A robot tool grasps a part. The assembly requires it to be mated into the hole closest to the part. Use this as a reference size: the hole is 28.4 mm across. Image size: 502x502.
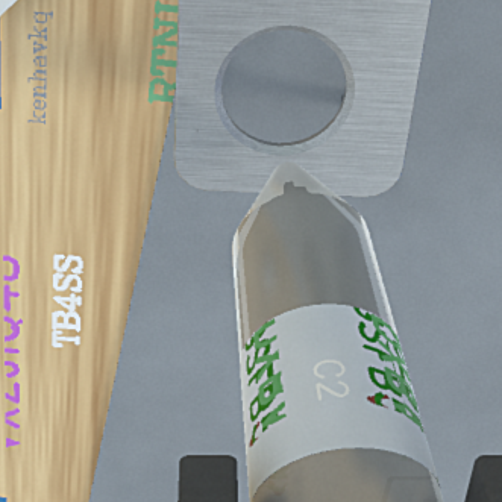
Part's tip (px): (288, 174)
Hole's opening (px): (284, 92)
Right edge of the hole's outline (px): (347, 81)
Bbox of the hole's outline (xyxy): [221, 32, 347, 148]
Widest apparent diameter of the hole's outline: 126 px
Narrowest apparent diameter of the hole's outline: 115 px
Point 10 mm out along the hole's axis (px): (288, 111)
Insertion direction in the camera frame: [0.00, -0.46, 0.89]
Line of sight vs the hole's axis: 23°
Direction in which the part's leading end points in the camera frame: [-0.03, -0.58, 0.82]
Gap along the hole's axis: 14.4 mm
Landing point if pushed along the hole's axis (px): (283, 145)
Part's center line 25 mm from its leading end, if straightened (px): (298, 236)
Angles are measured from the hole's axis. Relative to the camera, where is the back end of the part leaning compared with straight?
Away from the camera
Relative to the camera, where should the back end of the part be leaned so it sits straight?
Toward the camera
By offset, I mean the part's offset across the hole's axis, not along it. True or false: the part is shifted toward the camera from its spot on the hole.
False
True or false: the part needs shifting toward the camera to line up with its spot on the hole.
True
